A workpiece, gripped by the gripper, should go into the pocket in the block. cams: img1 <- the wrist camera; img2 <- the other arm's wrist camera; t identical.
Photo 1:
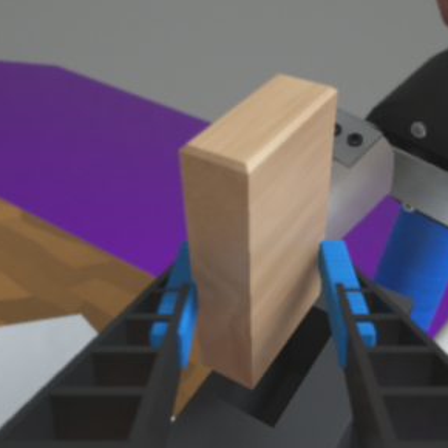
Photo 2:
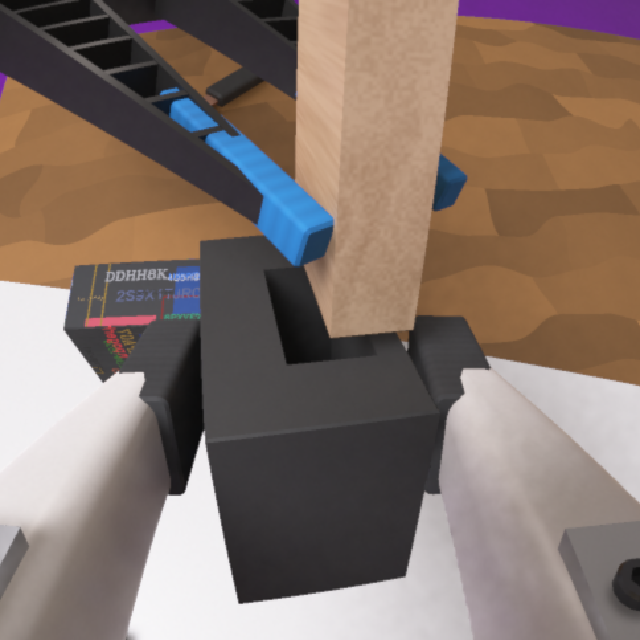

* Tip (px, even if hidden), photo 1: [264, 329]
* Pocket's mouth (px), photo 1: [283, 355]
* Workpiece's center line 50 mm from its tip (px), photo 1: [264, 144]
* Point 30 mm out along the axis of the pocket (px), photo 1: [281, 268]
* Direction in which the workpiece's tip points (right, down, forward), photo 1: [0.00, 0.78, 0.62]
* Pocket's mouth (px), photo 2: [313, 306]
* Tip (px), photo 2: [346, 283]
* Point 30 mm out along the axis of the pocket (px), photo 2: [314, 140]
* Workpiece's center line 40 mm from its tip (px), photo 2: [362, 50]
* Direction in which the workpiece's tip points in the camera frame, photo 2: [-0.04, 0.74, 0.67]
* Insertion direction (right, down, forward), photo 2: [-0.02, 0.79, 0.61]
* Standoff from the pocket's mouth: 4.8 mm
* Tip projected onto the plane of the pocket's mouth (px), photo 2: [345, 307]
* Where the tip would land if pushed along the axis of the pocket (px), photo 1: [264, 341]

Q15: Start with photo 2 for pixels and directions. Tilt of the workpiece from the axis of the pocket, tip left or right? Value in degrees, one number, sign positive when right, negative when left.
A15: -1.4

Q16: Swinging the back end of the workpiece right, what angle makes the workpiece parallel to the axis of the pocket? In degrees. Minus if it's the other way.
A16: -1.4

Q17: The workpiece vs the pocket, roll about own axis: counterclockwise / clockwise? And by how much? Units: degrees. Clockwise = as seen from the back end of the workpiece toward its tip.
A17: Counterclockwise, 0.9°

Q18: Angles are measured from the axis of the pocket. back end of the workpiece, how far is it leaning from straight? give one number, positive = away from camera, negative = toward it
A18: -4.2°

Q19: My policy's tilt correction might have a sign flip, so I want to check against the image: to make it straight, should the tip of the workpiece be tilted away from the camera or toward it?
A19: The tip should be tilted toward the camera.

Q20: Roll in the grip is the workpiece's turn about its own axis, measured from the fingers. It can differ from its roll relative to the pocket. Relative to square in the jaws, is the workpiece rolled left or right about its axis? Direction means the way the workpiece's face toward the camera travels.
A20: Left

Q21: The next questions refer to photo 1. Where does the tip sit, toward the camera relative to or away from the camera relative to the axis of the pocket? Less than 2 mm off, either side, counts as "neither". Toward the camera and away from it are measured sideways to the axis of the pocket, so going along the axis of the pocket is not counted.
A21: Away

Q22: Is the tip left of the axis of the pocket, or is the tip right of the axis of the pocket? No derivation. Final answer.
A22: Left
